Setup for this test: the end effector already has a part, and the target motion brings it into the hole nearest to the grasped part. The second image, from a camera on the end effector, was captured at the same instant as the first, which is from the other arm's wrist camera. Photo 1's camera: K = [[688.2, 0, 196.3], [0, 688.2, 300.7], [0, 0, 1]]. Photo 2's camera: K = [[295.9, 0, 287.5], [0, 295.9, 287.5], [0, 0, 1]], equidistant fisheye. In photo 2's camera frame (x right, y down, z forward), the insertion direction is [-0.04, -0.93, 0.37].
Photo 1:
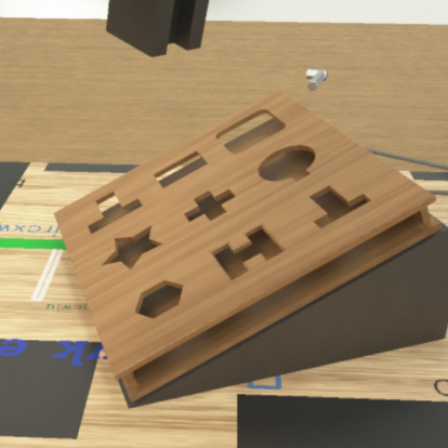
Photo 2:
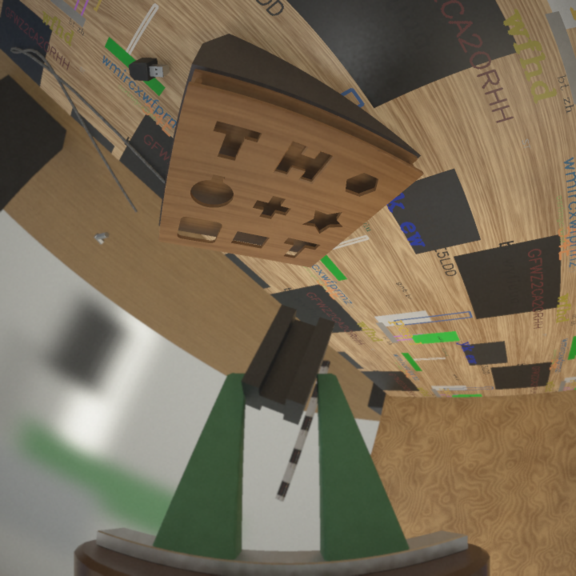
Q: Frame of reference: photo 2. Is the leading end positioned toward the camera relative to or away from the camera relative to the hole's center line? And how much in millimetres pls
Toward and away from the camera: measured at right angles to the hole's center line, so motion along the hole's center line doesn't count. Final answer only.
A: 6.0 mm away
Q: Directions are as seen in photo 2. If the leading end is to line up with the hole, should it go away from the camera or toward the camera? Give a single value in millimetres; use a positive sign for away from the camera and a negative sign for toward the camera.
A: -6.0
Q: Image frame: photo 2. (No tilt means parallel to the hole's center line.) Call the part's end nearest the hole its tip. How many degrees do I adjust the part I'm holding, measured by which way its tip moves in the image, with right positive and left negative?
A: -21°
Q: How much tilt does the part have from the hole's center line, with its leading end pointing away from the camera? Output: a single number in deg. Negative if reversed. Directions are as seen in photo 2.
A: 25
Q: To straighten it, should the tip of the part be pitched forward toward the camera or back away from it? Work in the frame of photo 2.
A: The tip should be pitched forward toward the camera.
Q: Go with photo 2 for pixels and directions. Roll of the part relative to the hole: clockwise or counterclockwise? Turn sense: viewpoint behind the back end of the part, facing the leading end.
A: counterclockwise
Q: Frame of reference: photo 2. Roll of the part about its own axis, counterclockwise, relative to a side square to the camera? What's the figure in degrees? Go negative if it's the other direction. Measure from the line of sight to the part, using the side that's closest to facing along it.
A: 7
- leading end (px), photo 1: [153, 39]
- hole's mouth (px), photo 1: [246, 250]
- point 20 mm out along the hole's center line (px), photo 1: [228, 210]
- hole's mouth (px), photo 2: [303, 164]
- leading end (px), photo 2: [305, 329]
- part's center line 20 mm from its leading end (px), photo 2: [287, 369]
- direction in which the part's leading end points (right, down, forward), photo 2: [0.36, -0.66, 0.66]
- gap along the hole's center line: 86.7 mm
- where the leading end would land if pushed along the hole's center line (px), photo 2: [295, 172]
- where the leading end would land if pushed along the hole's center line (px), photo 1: [241, 240]
